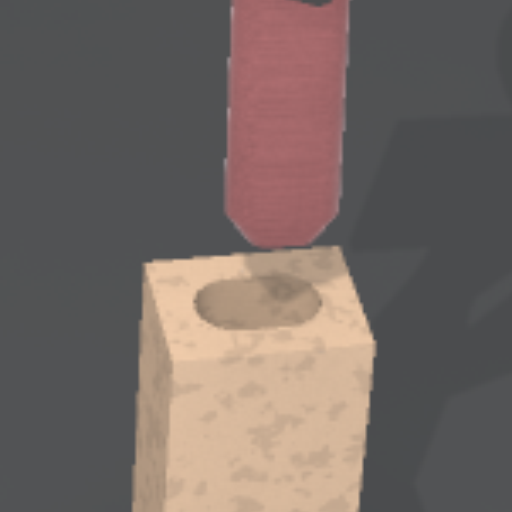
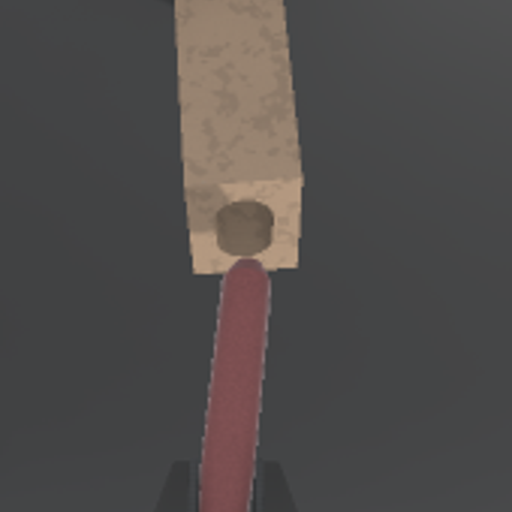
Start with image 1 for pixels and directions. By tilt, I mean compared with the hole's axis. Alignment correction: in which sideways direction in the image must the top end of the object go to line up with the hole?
Right
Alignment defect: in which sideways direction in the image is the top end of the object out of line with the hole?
Left
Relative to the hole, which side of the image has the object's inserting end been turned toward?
Right
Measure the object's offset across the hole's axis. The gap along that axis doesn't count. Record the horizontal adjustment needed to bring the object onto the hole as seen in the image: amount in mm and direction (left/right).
2.2 mm left
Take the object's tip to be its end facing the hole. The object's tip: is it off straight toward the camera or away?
Toward, by 9°.
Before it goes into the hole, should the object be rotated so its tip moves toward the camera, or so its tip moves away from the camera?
It should be rotated so its tip moves away from the camera.
